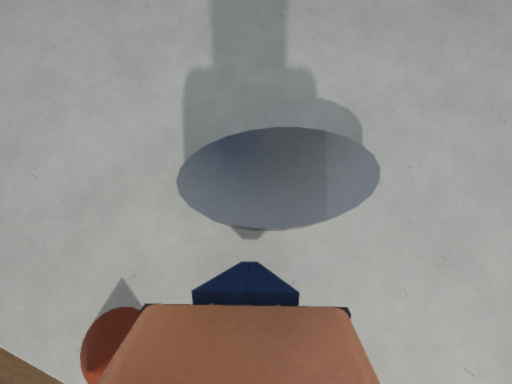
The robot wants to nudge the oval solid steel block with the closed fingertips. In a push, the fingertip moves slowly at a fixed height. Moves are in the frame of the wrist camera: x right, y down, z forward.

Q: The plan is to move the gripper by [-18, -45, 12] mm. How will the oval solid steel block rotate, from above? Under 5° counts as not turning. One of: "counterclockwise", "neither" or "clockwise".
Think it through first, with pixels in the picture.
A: The push goes from [249, 265] to [227, 203].
In the picture, it goes mostly up.
The center of mass is at [276, 180].
The push's line passes left of the center of mass.
Pushing up, left of the center of mass, turns it clockwise.
Answer: clockwise
